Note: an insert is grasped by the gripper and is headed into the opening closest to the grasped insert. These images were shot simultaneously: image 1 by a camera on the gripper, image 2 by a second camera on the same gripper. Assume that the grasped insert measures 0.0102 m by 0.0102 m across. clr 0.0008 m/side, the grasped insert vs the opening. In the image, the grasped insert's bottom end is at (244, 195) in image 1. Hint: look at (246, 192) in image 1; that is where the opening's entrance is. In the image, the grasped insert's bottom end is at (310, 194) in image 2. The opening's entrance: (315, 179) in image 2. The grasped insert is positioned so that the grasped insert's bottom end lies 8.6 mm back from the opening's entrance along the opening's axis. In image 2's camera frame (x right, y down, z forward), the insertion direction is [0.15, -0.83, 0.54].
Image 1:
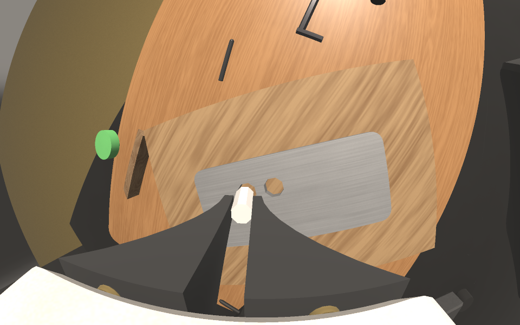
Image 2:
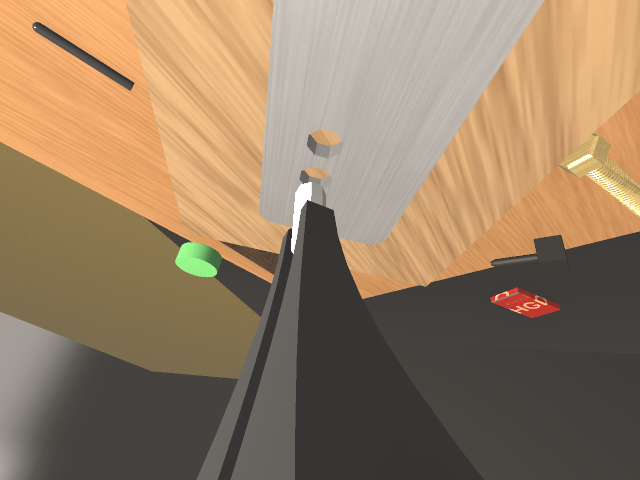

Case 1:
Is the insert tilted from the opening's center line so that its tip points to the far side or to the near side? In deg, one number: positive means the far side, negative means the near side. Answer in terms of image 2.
11
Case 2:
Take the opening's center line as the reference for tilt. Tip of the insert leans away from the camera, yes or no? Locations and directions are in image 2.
Yes
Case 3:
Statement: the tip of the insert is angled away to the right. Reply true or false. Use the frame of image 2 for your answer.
false
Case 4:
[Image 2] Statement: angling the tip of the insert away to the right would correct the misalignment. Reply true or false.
true
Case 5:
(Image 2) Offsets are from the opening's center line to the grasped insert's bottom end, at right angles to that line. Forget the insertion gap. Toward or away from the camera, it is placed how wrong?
Too much toward the camera
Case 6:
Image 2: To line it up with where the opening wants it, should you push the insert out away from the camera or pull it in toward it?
Push out
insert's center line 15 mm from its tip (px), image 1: (243, 204)
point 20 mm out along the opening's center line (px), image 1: (237, 202)
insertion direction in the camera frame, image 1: [0.20, -0.14, 0.97]
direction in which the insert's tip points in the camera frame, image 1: [-0.01, -0.19, 0.98]
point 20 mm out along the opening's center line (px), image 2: (306, 221)
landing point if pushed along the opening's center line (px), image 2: (314, 176)
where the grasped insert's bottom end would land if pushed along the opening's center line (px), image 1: (248, 191)
